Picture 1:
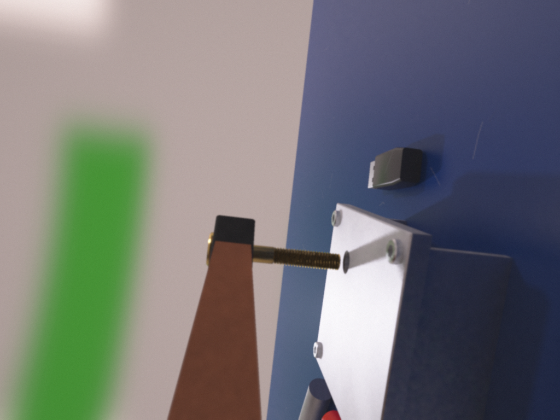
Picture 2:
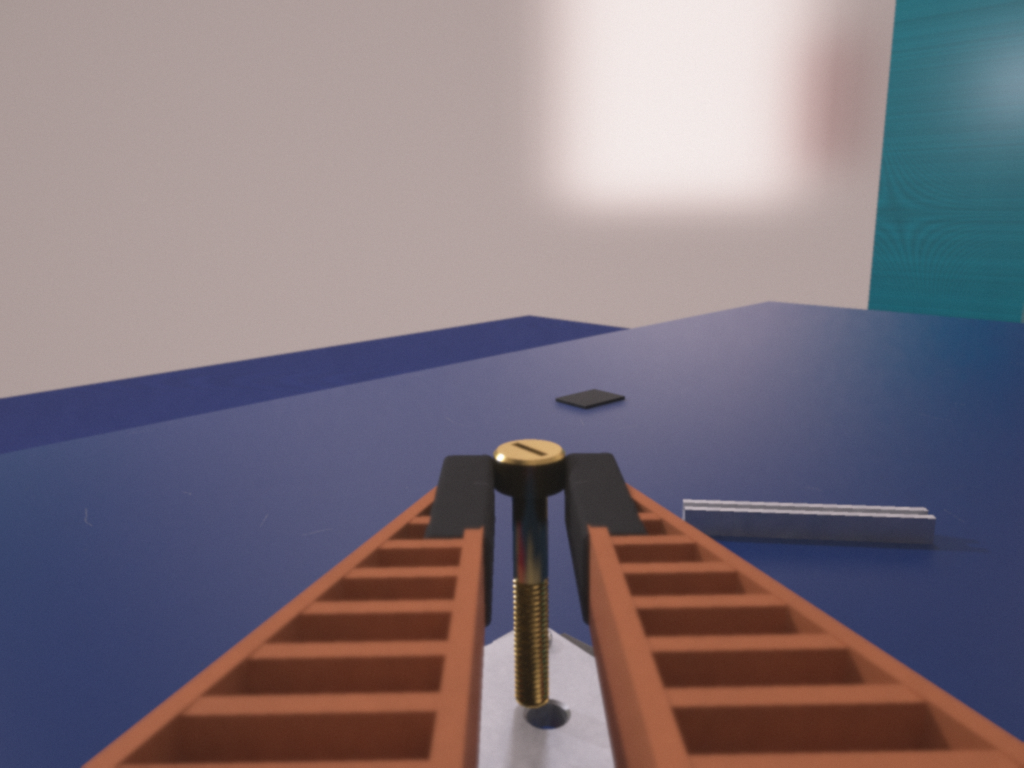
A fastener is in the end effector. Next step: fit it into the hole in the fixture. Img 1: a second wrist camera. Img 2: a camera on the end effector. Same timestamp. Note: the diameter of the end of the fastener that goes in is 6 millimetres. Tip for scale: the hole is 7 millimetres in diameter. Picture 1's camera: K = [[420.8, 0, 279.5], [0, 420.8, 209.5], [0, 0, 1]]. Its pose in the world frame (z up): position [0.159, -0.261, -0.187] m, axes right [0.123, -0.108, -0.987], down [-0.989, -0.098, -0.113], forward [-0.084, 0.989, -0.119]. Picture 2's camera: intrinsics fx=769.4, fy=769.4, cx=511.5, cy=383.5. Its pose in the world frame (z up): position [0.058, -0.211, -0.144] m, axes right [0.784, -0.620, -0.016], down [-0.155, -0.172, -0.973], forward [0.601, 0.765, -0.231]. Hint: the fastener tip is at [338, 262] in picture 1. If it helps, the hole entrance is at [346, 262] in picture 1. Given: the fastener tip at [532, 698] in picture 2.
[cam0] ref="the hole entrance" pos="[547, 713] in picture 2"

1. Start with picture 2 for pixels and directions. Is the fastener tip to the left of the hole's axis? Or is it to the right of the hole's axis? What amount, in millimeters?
2.5 mm left
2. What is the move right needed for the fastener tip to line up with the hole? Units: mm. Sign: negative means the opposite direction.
+2.5
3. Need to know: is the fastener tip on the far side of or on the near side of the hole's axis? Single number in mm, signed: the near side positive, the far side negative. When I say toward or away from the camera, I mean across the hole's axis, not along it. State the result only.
-1.7
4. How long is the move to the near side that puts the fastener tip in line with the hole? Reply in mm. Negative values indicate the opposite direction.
+1.7
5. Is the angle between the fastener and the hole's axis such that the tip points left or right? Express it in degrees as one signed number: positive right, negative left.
0
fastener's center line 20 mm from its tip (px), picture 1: [281, 256]
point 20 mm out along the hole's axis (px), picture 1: [287, 256]
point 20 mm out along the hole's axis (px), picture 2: [546, 606]
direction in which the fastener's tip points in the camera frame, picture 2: [0.02, 0.97, 0.23]
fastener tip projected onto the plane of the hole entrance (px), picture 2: [532, 707]
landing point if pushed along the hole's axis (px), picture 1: [343, 262]
